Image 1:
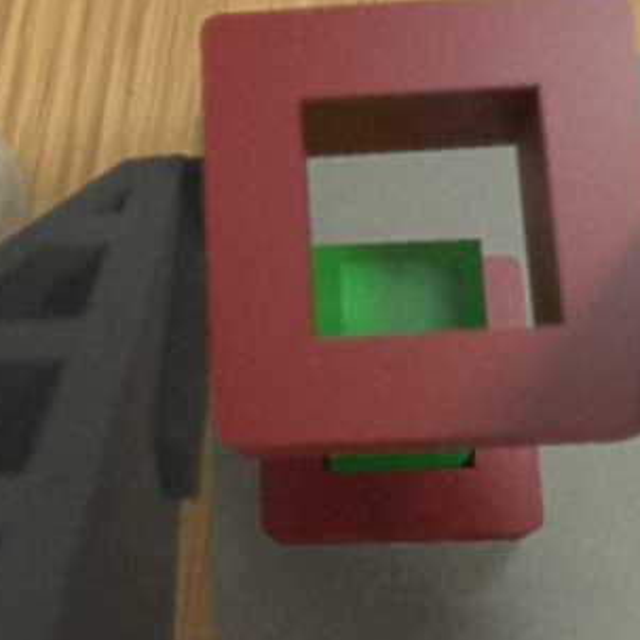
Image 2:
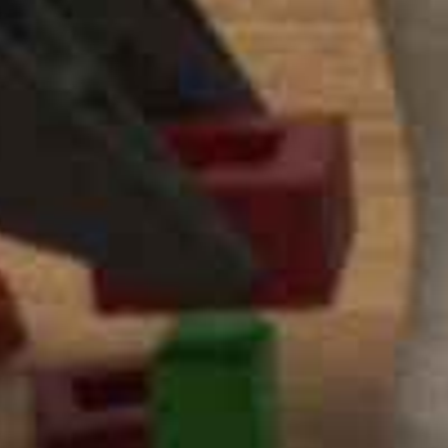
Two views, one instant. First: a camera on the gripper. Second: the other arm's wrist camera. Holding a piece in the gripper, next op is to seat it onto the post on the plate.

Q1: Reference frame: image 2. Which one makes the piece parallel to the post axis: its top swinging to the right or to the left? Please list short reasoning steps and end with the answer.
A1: Lower end at (231, 271)
10 mm back along its center line: (221, 185)
If it were straight, that would be at (226, 185)
The difference has a component of 5.1 px to the left
At about 9.15 px/mm, that's 5.1 / 9.15 = 0.6 mm
Its top leans asin(0.6 / 10) = 3° that way, so its lower end points to the right
So: Right

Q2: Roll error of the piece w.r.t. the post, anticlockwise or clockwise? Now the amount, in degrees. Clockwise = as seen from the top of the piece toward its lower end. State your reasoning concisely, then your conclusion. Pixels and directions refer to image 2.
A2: Across its lower end, its midline runs from (118, 275) to (346, 266)
Matched to the post, that would run from (119, 275) to (346, 267)
So it's rolled about 1° anticlockwise
So: Anticlockwise, 1 degree

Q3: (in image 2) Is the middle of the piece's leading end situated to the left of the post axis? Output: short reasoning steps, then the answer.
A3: Lower end at (231, 271), post at (210, 326)
Gap along the axis ≈ 7.1 mm
Pushed straight on, it lands at (234, 330)
Its miss has a component of 23.5 px to the right
Scale that way ≈ 8.88 px/mm
Offset = 23.5 / 8.88 = 2.6 mm
So: No

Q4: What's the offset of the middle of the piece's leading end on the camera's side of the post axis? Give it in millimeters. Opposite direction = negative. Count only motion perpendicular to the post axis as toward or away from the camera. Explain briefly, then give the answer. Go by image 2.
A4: Lower end at (231, 271), post at (210, 326)
Gap along the axis ≈ 7.1 mm
Pushed straight on, it lands at (234, 330)
Its miss has a component of 5.7 px nearer to the camera
Scale that way ≈ 3.33 px/mm
Offset = 5.7 / 3.33 = 1.7 mm
So: 1.7
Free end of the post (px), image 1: (401, 319)
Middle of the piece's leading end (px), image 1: (418, 254)
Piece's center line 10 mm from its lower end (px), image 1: (424, 223)
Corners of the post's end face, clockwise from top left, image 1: (340, 264), (457, 259), (466, 376), (345, 380)
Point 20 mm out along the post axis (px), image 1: (409, 250)
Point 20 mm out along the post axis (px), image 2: (200, 157)
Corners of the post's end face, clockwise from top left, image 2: (181, 311), (253, 313), (240, 341), (166, 339)
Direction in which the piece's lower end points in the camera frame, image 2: [0.11, 0.94, 0.31]
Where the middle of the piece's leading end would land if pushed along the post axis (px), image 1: (415, 278)

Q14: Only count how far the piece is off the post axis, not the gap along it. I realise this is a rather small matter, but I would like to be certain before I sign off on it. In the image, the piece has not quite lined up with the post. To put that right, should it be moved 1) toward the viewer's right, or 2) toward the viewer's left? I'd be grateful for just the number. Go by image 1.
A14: 2

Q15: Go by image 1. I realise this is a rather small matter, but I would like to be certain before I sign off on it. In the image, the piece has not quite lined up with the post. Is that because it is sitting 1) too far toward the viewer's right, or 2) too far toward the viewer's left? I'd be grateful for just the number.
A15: 1
